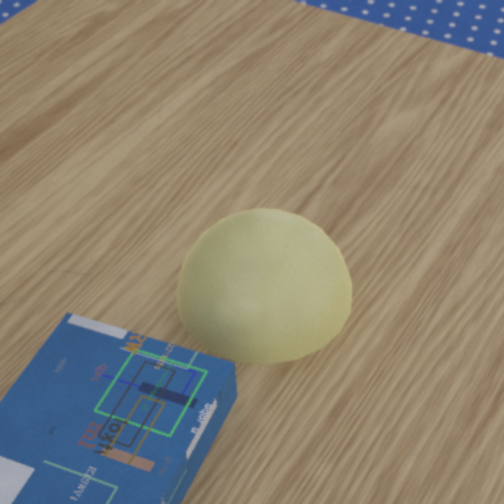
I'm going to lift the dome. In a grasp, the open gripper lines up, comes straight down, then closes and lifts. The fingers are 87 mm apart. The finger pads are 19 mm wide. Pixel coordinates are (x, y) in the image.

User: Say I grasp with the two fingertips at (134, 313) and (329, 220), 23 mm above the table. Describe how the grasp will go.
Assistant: It slips out of the fingers as they lift.
